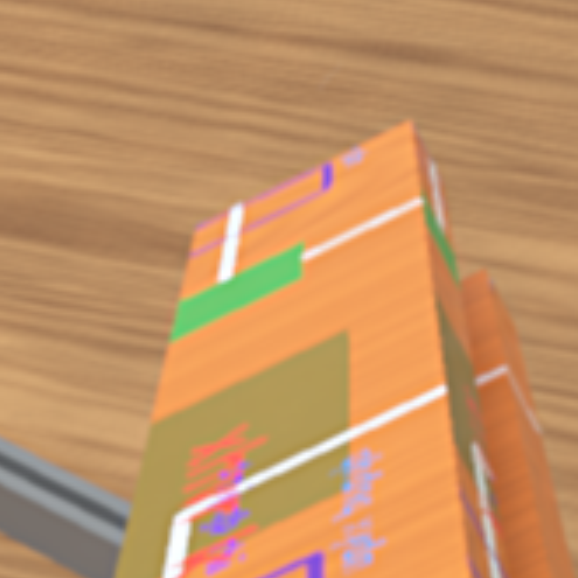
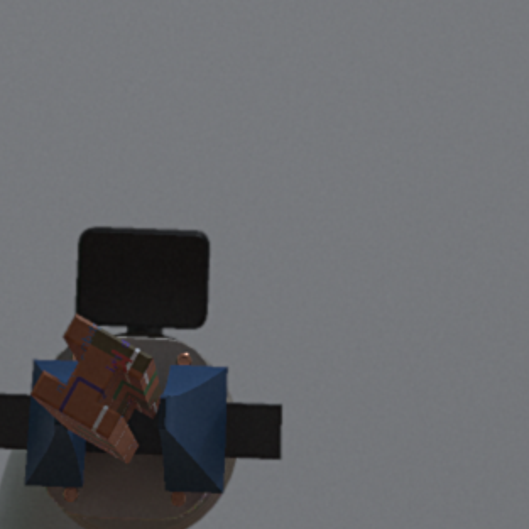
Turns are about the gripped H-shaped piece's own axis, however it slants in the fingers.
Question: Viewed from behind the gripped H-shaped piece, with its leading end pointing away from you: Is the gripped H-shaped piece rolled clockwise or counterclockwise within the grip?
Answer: Counterclockwise
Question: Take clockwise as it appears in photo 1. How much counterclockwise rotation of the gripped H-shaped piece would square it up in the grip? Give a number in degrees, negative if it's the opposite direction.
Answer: -27
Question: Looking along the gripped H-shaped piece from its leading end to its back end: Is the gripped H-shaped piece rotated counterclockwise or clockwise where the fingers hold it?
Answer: Clockwise
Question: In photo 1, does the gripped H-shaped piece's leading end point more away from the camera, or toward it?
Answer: Away
